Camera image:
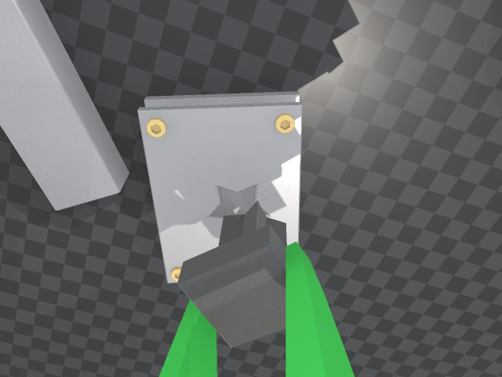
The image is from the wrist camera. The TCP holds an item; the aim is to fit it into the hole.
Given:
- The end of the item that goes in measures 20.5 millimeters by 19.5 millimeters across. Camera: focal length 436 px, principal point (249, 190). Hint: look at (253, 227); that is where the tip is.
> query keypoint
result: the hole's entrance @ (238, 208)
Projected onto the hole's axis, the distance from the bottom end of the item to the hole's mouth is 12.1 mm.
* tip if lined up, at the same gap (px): (237, 228)
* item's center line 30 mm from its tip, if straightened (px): (254, 292)
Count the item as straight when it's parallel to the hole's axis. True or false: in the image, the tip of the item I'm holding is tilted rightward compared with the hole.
True
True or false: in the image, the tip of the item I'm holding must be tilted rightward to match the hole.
False
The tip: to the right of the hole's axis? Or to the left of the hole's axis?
right
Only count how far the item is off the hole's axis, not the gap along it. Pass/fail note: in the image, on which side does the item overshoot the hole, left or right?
Right
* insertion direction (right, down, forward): [0.00, -0.51, 0.86]
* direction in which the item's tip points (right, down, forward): [0.05, -0.51, 0.86]
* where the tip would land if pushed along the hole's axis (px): (253, 207)
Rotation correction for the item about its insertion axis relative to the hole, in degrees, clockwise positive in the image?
+28
